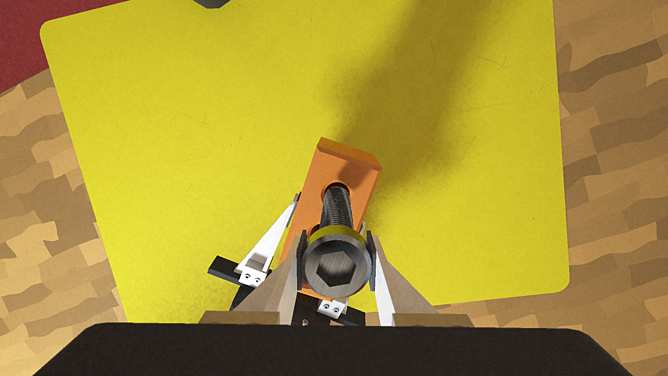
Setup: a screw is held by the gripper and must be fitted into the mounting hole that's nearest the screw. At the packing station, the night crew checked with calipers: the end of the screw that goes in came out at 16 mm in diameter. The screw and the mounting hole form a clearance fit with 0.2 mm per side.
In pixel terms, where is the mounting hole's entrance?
(337, 195)
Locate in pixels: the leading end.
(336, 198)
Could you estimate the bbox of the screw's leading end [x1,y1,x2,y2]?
[325, 187, 348, 210]
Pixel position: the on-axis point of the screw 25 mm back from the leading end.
(336, 210)
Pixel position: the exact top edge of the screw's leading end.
(337, 187)
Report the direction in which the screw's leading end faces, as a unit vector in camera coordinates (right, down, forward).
[0.01, -0.23, 0.97]
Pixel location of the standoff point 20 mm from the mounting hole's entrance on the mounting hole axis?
(336, 204)
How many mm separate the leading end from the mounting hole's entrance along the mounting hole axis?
Can't tell exactly from nearly end-on: about 0 to 10 mm. A look from the side would help.
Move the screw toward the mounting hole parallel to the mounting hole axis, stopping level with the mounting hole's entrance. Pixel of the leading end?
(337, 195)
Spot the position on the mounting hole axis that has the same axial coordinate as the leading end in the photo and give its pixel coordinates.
(336, 198)
